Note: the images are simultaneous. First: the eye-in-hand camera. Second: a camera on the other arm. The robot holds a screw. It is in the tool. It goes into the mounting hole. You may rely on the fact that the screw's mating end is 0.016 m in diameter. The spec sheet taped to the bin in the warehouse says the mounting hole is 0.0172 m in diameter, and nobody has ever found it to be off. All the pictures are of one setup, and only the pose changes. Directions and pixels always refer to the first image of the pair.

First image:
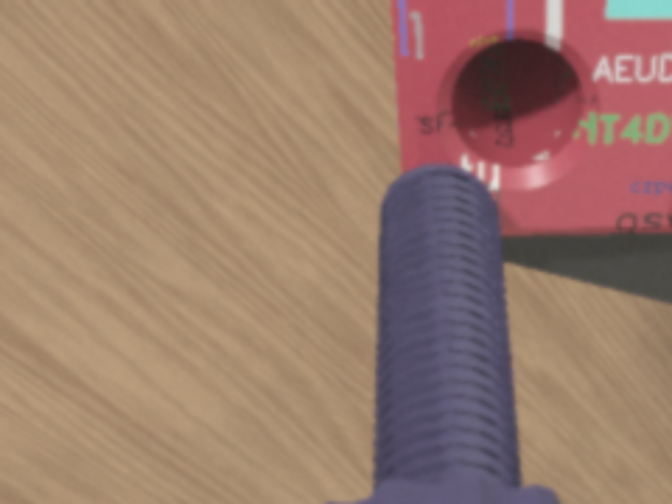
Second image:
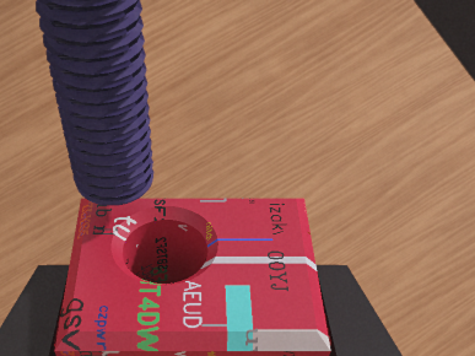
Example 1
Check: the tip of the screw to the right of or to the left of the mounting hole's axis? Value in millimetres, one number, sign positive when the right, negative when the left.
-11
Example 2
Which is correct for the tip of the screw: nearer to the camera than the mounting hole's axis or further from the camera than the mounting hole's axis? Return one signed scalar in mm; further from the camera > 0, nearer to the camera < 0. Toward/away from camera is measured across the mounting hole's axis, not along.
+10
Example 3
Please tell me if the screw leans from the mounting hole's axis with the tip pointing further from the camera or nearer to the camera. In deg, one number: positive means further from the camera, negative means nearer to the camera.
0
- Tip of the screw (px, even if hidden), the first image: (438, 216)
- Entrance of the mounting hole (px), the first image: (517, 113)
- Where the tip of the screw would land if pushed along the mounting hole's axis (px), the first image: (438, 187)

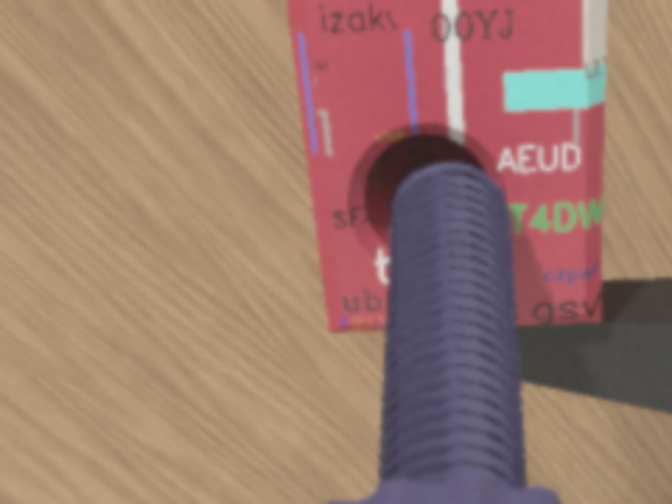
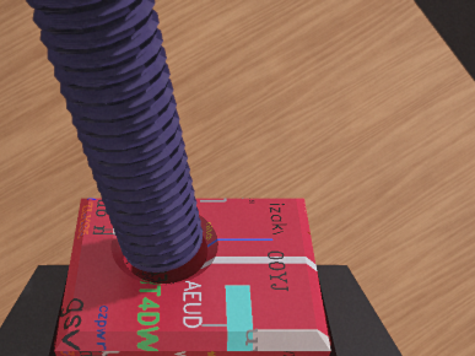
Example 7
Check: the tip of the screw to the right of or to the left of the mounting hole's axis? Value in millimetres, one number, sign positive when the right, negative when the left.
+3
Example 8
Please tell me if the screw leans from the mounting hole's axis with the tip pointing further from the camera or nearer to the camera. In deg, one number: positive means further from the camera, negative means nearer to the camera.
-9
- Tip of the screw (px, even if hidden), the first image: (450, 216)
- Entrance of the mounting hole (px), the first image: (427, 205)
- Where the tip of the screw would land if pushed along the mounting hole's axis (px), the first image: (450, 205)

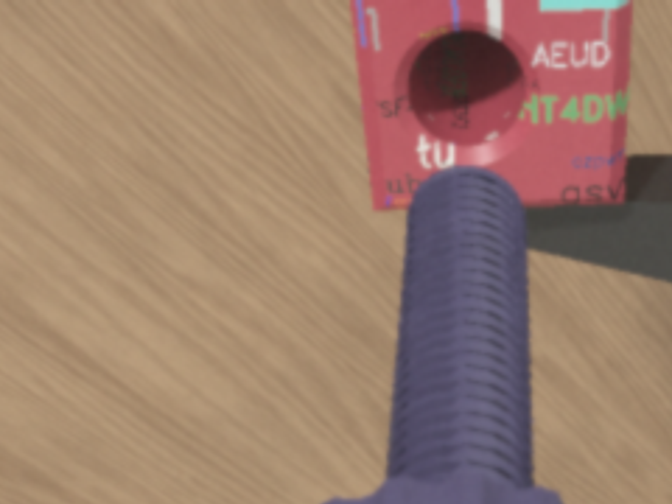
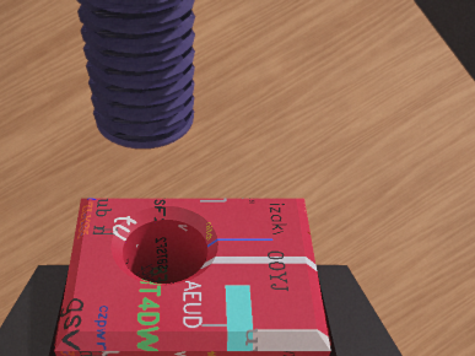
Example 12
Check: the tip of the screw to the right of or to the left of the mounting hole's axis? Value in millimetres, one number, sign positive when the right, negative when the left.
0
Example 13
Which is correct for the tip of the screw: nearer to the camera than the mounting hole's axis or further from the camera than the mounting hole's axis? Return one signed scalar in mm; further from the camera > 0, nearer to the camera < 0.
+2
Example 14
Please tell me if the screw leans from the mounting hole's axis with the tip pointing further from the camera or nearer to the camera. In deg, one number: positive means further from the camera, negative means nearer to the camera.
0
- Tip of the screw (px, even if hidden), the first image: (466, 218)
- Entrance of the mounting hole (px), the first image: (466, 96)
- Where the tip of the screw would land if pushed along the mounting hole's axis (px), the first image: (466, 110)

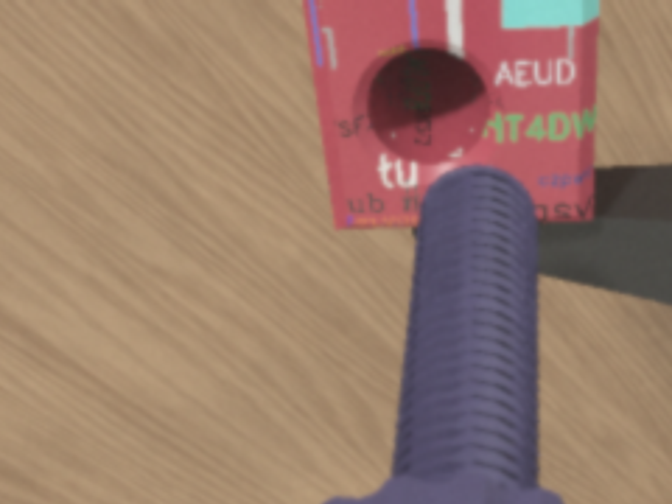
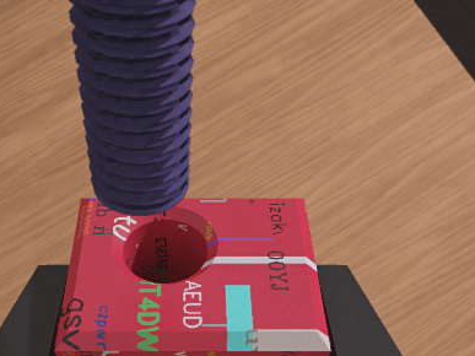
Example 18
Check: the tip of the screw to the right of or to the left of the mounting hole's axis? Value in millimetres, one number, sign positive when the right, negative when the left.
+7
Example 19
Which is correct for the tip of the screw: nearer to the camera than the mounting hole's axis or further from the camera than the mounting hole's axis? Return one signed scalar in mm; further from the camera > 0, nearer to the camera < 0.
+3
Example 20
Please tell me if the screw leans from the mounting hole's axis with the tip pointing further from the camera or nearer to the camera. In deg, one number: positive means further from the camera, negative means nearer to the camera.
+2
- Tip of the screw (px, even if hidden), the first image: (478, 217)
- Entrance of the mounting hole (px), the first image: (428, 115)
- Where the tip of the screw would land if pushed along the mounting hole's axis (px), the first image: (475, 133)
